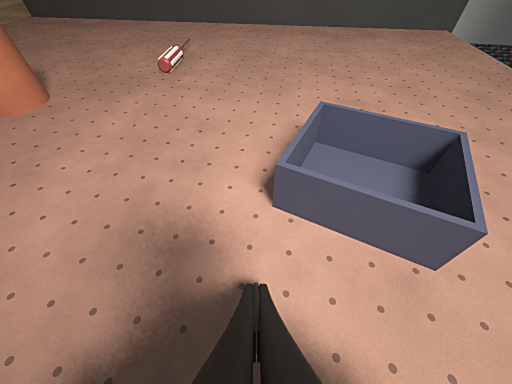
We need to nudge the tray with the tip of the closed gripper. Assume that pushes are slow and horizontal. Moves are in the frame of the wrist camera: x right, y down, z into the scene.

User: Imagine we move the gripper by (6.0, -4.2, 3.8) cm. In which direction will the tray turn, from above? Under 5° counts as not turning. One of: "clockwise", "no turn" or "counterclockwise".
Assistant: no turn

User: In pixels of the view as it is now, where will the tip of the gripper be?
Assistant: (349, 200)
